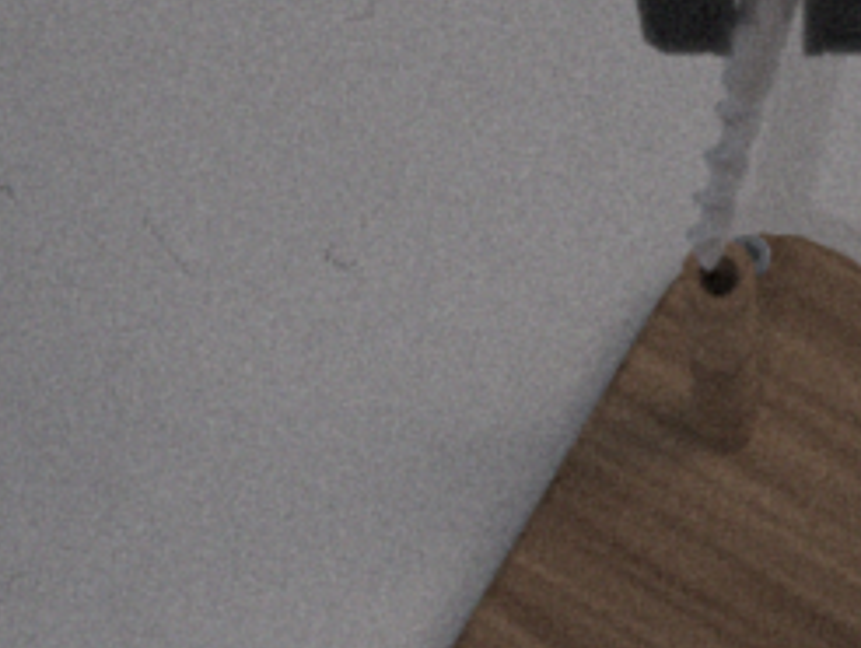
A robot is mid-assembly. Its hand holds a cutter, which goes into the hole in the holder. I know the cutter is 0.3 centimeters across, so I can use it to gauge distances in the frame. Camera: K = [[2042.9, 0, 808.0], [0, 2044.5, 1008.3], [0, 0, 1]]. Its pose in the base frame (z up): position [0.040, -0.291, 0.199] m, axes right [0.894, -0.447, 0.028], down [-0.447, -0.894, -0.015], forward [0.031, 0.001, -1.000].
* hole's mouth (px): (718, 275)
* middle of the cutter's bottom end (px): (702, 249)
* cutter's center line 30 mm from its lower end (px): (746, 79)
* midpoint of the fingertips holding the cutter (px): (768, 31)
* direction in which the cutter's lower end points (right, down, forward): [-0.14, -0.04, 0.99]
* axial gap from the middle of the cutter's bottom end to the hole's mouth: 9.8 mm
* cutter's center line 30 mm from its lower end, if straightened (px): (690, 45)
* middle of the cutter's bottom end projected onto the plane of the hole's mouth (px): (705, 298)
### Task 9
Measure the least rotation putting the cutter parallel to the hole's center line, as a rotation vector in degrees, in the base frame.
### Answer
[-6, -4, 0]
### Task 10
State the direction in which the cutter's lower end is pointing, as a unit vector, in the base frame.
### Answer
[-0.07, 0.10, -0.99]
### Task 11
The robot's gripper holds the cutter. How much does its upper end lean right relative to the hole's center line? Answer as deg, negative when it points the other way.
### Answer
+6
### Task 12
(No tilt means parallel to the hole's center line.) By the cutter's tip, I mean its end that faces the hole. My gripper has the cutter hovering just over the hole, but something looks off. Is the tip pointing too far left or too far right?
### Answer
Too far left.
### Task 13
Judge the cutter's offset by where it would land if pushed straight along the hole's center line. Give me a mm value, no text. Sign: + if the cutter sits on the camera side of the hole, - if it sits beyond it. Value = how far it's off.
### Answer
1.7
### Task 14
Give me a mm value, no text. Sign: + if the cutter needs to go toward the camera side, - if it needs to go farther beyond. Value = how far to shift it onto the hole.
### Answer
-1.7
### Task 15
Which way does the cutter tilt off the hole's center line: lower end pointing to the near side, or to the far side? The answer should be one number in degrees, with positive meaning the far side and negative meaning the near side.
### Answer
+4
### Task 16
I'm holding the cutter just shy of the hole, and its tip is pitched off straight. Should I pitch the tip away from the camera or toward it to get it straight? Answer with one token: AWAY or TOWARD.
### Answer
TOWARD
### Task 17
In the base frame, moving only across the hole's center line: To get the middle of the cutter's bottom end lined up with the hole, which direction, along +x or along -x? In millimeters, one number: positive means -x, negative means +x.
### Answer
-1.7
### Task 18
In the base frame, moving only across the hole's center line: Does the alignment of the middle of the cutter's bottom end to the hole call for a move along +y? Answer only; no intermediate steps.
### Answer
yes
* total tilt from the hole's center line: 7 deg
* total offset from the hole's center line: 2.0 mm
